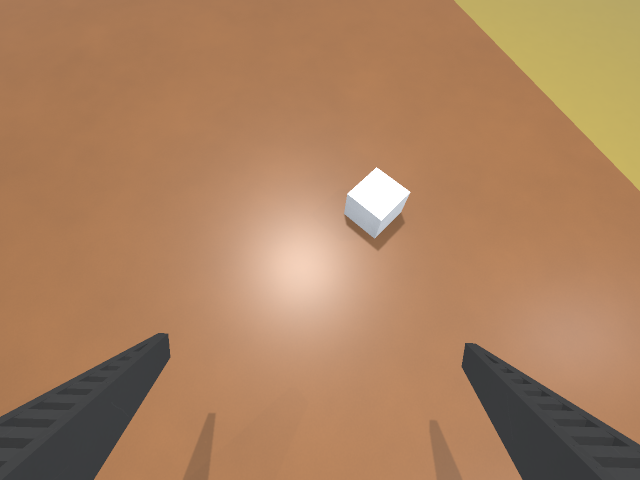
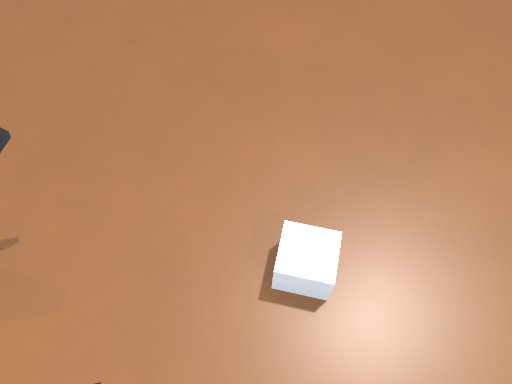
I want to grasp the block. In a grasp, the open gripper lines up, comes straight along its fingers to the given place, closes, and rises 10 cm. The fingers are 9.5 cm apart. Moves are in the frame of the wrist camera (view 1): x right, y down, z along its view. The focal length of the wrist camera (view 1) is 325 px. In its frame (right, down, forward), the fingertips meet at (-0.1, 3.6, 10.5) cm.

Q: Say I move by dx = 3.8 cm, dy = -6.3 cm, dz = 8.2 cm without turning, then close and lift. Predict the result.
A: It's held firmly, and lifts cleanly.

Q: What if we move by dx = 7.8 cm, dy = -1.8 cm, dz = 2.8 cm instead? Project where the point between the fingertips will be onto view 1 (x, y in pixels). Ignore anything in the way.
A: (506, 283)

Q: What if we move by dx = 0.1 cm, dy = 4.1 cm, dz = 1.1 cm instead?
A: (318, 453)
